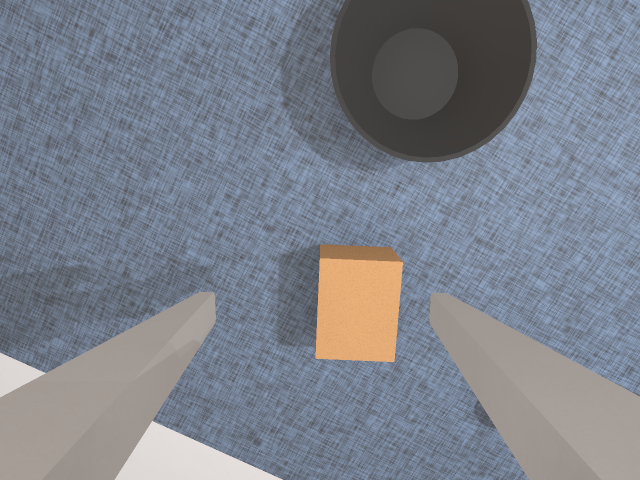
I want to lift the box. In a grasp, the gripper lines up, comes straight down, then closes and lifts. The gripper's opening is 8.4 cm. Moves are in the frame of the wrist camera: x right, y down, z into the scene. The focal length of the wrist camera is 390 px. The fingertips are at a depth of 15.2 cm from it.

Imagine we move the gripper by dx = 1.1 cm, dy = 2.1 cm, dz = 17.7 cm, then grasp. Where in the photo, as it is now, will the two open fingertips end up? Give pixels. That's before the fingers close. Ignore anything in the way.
(285, 296) and (384, 296)

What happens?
A finger hits the box on the way in.

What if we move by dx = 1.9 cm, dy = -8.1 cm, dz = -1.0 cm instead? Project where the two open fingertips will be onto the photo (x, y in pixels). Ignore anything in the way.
(259, 90) and (489, 90)

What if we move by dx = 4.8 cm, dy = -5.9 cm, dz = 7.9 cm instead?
(332, 184) and (473, 184)

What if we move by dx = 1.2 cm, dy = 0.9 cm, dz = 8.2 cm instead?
(271, 298) and (410, 299)

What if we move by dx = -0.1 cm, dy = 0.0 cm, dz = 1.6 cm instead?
(222, 300) and (416, 300)

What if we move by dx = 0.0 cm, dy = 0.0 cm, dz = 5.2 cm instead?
(241, 289) and (402, 290)

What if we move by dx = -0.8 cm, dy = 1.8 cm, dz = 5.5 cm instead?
(227, 322) and (385, 323)

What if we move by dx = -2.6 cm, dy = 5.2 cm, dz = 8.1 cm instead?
(208, 369) and (348, 370)

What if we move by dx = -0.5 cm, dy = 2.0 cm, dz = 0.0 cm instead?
(202, 358) and (416, 359)
